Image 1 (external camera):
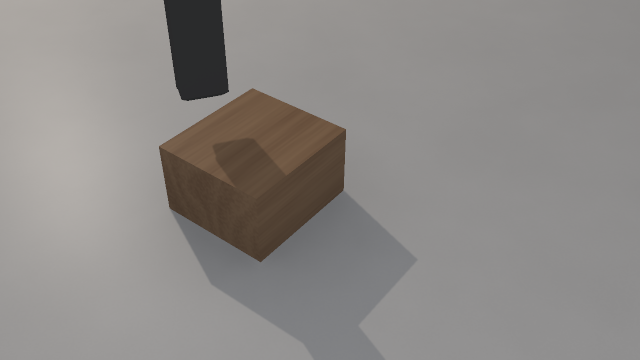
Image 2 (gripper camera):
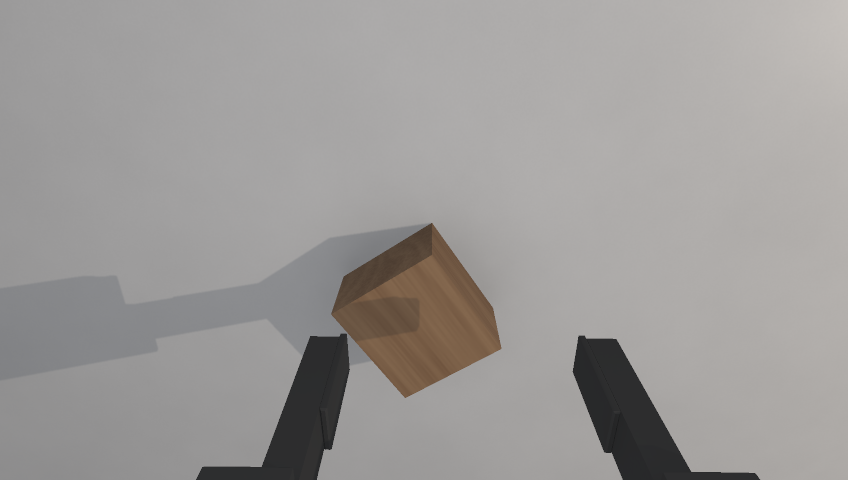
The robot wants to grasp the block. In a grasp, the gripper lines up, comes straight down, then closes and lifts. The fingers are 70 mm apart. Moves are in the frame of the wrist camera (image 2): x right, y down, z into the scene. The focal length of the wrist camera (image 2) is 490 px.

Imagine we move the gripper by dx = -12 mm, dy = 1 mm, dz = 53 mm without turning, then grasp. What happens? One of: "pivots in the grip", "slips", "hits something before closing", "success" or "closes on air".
success

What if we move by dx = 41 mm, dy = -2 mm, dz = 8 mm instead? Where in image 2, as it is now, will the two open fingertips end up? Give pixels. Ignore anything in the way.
(478, 340) and (694, 342)

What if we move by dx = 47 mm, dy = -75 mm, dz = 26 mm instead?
(489, 129) and (683, 130)

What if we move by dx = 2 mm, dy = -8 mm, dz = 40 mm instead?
(368, 307) and (548, 309)
